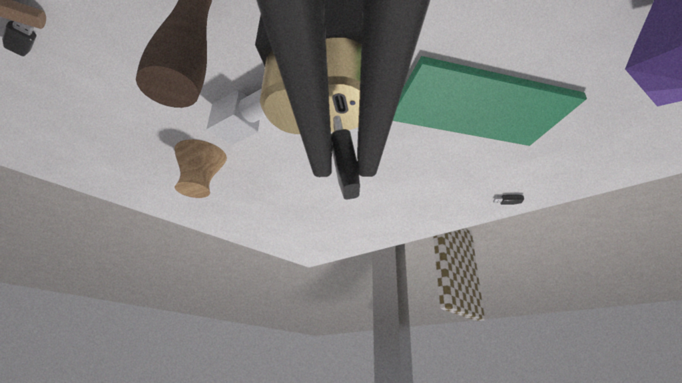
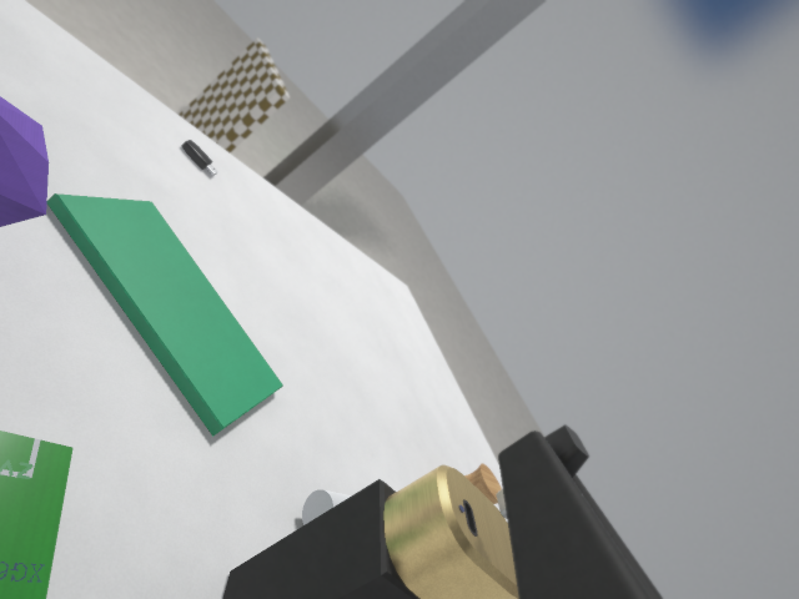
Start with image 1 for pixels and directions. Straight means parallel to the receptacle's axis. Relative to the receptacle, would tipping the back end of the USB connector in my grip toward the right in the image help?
No
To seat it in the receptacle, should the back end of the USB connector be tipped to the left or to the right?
left
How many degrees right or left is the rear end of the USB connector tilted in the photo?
11° right.
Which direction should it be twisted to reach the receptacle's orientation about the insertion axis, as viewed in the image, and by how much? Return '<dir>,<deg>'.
counterclockwise,9
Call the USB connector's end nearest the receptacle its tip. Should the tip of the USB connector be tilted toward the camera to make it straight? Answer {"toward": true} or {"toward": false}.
{"toward": false}
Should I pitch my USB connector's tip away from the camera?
Yes.
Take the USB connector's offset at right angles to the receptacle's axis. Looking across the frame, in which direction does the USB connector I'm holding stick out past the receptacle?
To the left.
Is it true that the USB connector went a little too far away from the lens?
No
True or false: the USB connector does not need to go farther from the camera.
False
